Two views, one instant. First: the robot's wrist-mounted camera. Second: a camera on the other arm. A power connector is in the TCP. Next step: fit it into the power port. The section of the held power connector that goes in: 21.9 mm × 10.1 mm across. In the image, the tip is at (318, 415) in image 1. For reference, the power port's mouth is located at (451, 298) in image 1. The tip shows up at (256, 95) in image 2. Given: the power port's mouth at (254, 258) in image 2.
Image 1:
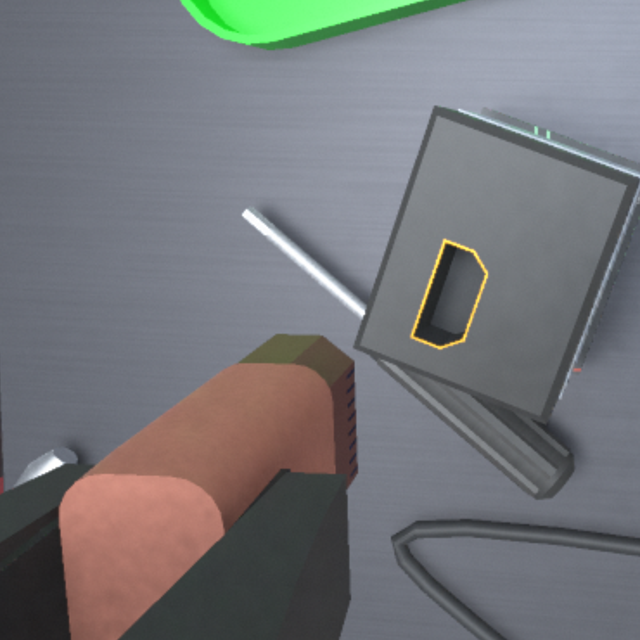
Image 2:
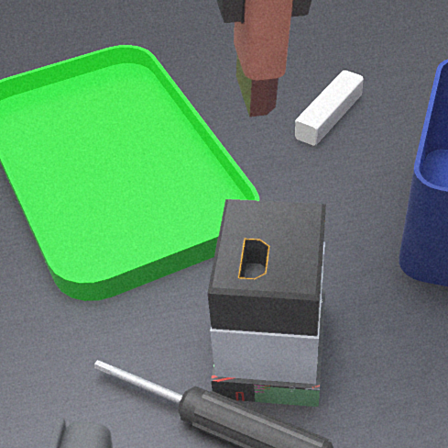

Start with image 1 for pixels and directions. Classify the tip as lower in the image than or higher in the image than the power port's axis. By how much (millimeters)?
lower, 3 mm
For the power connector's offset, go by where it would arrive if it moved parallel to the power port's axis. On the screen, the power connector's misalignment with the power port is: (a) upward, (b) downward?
(b) downward
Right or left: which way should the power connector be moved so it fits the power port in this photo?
left
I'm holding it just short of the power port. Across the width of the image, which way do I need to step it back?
To the left.
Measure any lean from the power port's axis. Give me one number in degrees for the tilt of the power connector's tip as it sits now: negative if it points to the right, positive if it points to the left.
+3°
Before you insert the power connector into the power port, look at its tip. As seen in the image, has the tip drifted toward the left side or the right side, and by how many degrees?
The left side, 3 degrees
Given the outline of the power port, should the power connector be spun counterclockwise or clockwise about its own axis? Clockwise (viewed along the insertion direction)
clockwise
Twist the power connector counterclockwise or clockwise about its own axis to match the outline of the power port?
clockwise
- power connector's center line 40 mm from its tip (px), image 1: (184, 569)
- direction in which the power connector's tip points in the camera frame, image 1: [0.08, -0.20, 0.98]
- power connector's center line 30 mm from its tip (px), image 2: (261, 21)
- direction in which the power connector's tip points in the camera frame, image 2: [-0.05, 0.61, 0.79]
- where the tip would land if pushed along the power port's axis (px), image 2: (261, 262)
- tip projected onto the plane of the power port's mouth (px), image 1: (462, 311)
